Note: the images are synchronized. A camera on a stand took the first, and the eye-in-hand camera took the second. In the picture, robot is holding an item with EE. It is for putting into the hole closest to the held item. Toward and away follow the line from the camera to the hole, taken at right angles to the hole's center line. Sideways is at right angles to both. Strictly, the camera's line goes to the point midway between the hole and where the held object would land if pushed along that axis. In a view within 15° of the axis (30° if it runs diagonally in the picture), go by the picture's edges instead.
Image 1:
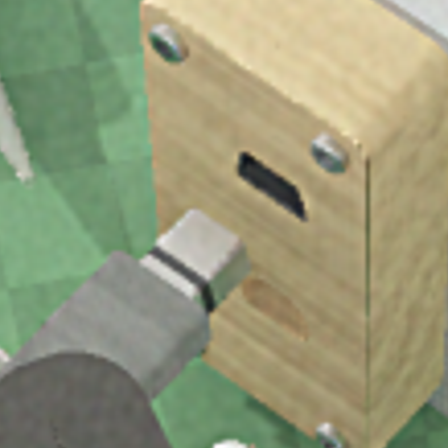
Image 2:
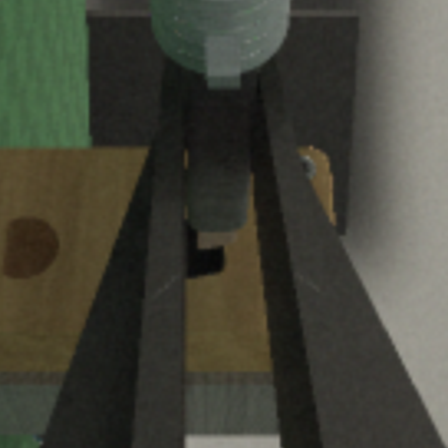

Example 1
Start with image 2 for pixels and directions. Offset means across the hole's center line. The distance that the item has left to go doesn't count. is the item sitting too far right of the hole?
yes
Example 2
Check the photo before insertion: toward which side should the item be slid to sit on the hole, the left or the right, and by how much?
The left, 2 mm
